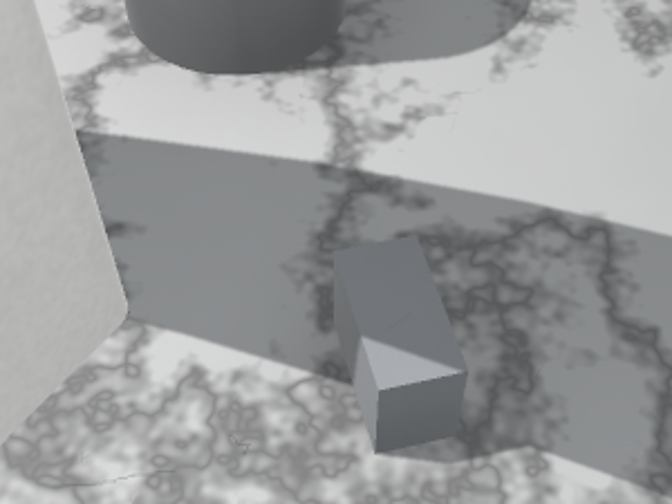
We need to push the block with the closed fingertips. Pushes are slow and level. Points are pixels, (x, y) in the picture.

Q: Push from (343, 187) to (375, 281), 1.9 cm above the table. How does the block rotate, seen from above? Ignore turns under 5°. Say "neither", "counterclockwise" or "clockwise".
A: neither
